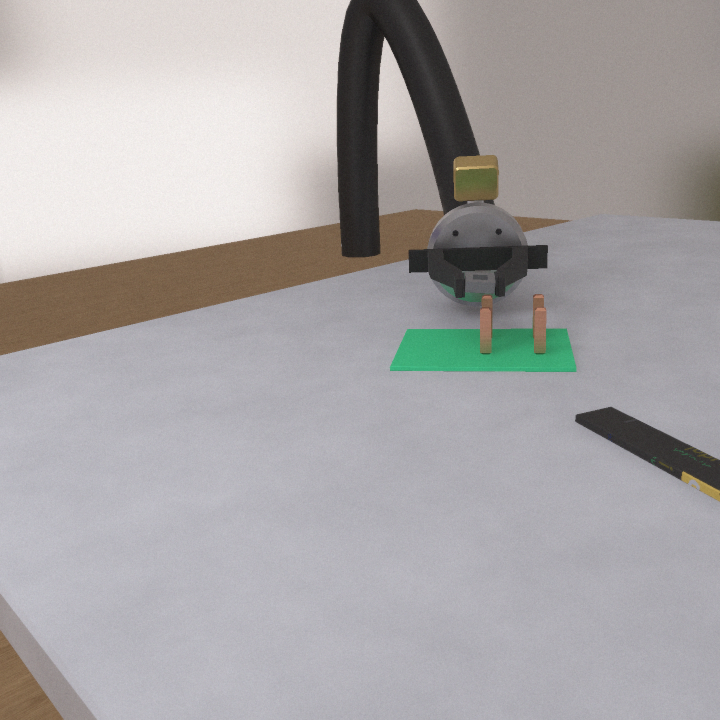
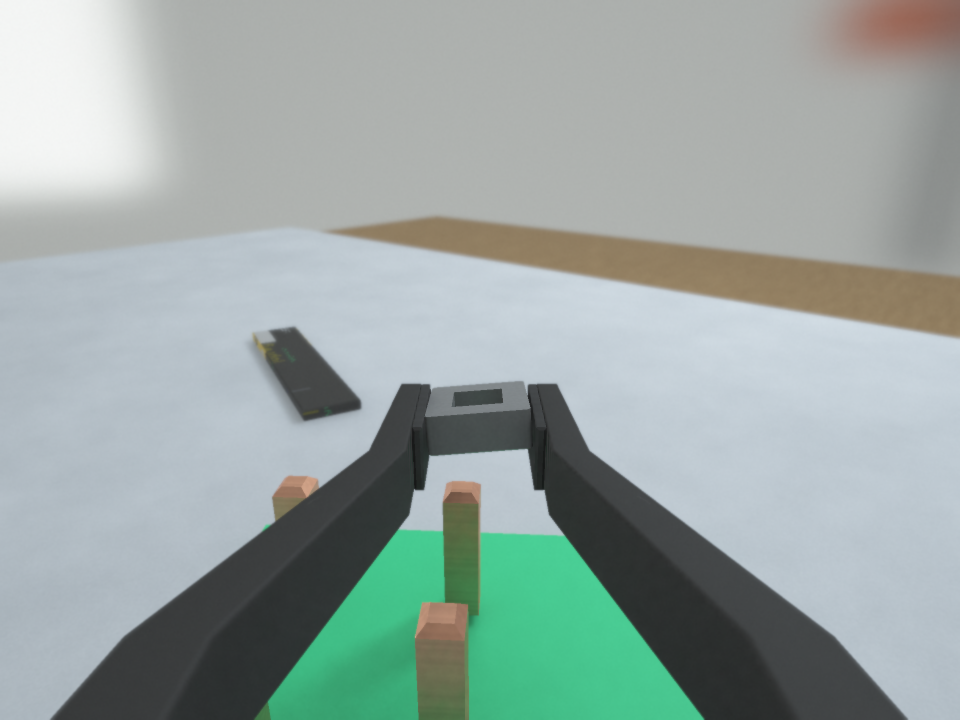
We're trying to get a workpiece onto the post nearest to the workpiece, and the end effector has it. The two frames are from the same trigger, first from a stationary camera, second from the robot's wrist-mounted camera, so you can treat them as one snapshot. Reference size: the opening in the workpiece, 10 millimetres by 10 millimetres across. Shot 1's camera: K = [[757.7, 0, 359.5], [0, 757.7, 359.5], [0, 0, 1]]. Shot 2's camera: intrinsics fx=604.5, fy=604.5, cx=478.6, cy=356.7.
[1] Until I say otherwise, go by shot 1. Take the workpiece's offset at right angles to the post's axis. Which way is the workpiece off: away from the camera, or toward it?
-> away
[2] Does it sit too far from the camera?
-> Yes.
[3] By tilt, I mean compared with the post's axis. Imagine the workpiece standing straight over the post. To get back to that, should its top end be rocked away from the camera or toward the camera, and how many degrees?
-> Away from the camera, 7 degrees.
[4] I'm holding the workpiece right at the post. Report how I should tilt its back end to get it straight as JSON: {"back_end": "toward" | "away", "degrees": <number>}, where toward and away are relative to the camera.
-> {"back_end": "away", "degrees": 7}
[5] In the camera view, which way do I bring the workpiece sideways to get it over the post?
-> To the right
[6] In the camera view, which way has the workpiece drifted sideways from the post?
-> To the left
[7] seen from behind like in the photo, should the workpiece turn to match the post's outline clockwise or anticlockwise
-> clockwise
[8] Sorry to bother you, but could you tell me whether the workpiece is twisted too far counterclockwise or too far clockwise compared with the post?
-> Counterclockwise
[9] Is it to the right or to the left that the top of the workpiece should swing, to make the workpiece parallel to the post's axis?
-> Left
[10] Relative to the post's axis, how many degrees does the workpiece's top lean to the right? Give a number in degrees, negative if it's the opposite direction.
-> 5
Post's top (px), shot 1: (485, 307)
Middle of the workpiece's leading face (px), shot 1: (479, 288)
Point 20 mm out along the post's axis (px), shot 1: (485, 279)
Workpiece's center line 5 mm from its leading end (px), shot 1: (479, 281)
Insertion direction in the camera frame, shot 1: [0.06, 0.95, 0.31]
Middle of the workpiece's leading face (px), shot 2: (480, 434)
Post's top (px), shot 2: (462, 486)
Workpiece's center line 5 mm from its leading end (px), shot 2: (478, 411)
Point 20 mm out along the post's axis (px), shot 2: (461, 401)
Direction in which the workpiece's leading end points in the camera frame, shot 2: [0.08, 0.97, 0.23]
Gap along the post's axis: 13.4 mm
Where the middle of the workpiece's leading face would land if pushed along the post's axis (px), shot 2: (480, 491)
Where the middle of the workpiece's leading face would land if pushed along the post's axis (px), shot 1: (479, 307)
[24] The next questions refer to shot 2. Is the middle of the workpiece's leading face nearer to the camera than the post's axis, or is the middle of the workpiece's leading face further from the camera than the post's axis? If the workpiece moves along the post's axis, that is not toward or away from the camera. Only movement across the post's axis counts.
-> Nearer
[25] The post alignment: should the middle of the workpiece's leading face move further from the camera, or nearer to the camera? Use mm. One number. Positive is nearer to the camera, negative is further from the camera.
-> -1.9
